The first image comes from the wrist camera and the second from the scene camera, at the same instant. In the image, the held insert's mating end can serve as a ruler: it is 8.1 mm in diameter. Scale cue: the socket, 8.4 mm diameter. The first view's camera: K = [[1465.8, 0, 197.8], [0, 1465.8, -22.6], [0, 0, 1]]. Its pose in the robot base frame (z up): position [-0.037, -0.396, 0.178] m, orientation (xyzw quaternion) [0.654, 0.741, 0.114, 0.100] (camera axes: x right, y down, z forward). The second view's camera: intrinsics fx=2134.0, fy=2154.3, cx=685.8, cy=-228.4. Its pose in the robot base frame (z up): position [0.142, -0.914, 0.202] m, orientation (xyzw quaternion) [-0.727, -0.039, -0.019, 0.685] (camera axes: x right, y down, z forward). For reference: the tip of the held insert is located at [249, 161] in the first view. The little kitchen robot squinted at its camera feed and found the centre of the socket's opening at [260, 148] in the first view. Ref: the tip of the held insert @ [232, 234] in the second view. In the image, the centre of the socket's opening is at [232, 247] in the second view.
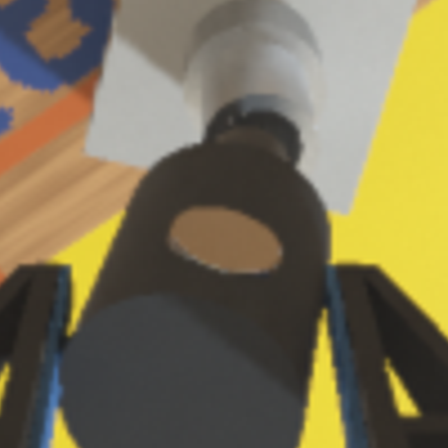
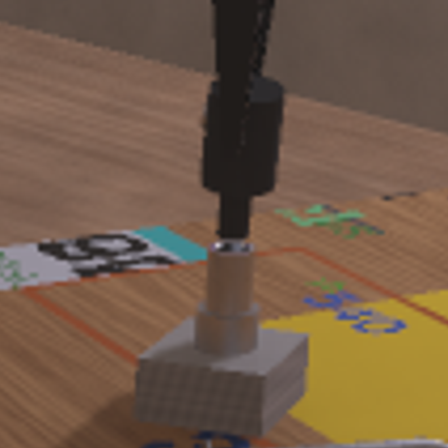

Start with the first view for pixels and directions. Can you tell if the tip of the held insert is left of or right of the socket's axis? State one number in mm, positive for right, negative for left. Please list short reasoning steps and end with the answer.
Leading end at [249, 161], socket at [260, 148]
Gap along the axis ≈ 3.6 mm
Pushed straight in, it lands at [248, 147]
Its miss has a component of 12.5 px left
Scale that way ≈ 9.83 px/mm
Offset = 12.5 / 9.83 = 1.3 mm
Answer: -1.3
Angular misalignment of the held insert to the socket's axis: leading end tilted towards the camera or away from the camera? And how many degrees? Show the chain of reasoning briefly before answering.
If it were straight, the held insert would be seen about 25° from end-on
It's seen about 28° from end-on
Its rear end leans 28 - 25 = 3° away from the camera, so its leading end points towards the camera
Answer: Towards, 3°
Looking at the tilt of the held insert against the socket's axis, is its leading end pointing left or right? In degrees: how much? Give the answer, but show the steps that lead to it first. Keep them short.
Leading end at [249, 161]
30 mm back along its center line: [200, 332]
If it were straight, that would be at [261, 319]
The difference has a component of 62.8 px left
At about 12.47 px/mm, that's 62.8 / 12.47 = 5.0 mm
Its rear end leans asin(5.0 / 30) = 10° that way, so its leading end points right
Answer: Right, 10°
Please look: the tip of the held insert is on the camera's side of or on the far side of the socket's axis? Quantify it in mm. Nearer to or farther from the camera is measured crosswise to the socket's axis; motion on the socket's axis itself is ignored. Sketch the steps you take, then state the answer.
The first view: leading end at [249, 161], socket at [260, 148]
The second view: leading end at [232, 234], socket at [232, 247]
Let g be the gap along the axis, d the offset away from the first view's camera, and s the offset to the right in the first view
s ≈ -1.3 mm
In the first view it looks 1.2 mm out along the axis: 0.41 g + 0.91 d + 0.01 s = 1.2
In the second view it looks 3.1 mm out along the axis: 0.96 g + 0.28 s = 3.1
Solving: g = 3.6 mm, d = -0.3 mm
Answer: Camera's side, 0.3 mm
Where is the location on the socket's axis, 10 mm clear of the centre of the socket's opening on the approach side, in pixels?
[265, 191]
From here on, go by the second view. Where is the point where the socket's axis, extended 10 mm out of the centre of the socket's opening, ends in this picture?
[235, 208]
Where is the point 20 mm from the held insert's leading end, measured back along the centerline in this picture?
[240, 161]
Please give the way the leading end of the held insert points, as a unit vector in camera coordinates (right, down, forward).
[-0.14, 0.97, 0.22]
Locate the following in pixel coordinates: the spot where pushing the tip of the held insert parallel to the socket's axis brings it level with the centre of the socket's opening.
[231, 248]
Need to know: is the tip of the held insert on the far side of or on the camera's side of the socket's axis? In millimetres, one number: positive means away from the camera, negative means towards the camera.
-1.3
